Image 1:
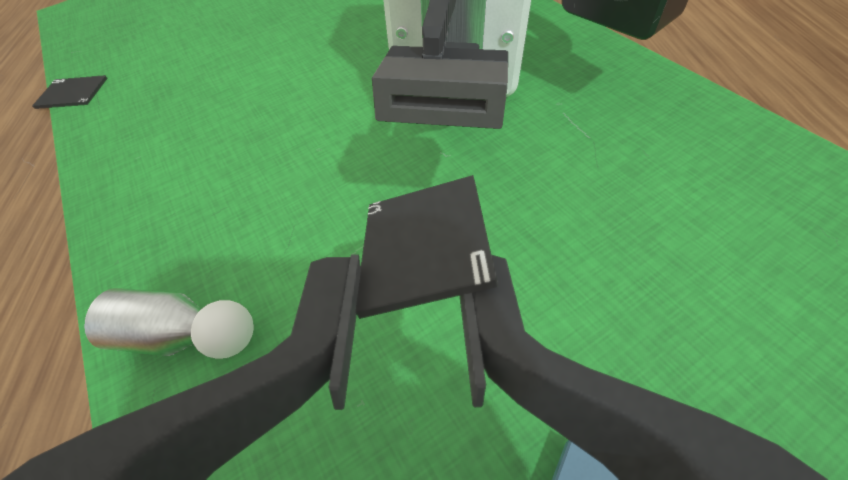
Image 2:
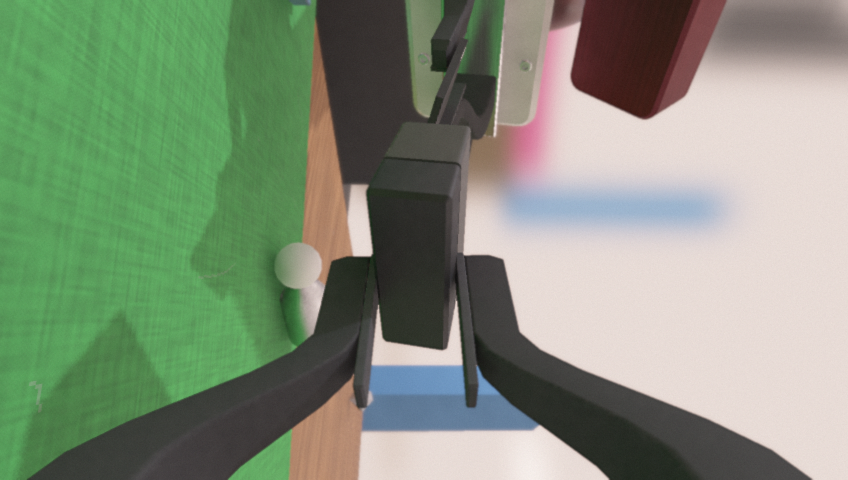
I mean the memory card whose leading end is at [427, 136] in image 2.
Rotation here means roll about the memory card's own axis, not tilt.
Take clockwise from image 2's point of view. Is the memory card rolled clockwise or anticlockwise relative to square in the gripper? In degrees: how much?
Clockwise, 17°
